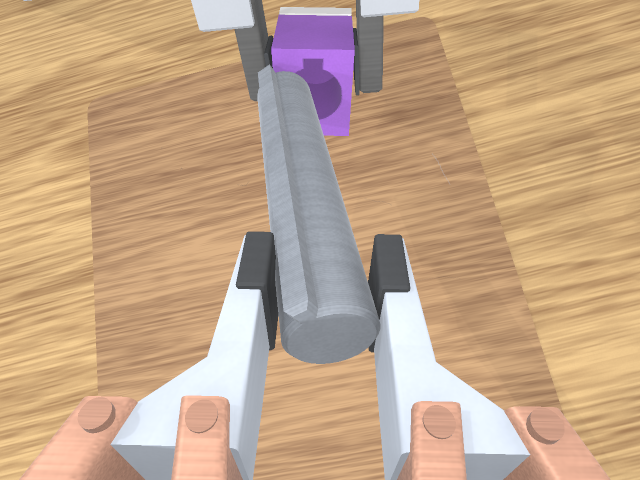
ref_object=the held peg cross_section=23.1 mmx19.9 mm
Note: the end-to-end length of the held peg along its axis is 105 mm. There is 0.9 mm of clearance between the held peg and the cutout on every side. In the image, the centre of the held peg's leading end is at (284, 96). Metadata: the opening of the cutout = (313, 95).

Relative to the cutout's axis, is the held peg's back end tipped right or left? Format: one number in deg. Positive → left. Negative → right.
-9
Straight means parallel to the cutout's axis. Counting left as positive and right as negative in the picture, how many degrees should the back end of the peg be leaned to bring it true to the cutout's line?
9°
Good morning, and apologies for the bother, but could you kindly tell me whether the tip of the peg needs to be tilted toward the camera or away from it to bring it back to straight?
Toward
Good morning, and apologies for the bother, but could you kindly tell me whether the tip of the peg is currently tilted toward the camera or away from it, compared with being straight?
Away
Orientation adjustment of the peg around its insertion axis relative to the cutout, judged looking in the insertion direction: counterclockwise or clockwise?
clockwise
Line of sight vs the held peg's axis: 26 degrees
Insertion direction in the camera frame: [0.02, -0.74, 0.67]
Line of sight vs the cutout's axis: 30 degrees
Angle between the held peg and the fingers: 10 degrees
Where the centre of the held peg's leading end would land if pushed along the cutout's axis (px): (284, 93)
